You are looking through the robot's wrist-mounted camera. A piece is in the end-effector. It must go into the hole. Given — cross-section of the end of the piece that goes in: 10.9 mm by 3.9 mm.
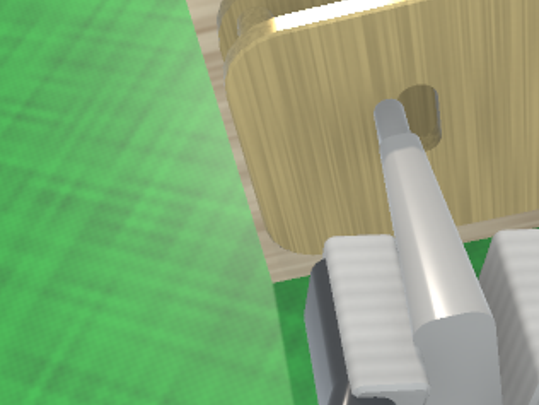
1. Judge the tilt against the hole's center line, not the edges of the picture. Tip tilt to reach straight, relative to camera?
2.5° toward the camera.
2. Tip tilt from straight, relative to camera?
2.5° away from the camera.
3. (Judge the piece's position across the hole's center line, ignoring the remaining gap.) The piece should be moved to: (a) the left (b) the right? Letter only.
b
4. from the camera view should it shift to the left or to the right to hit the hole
to the right
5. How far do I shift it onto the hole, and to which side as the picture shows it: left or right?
3.9 mm to the right
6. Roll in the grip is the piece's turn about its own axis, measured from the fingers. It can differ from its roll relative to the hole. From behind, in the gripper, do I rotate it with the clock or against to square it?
with
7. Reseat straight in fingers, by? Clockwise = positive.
+15.8°
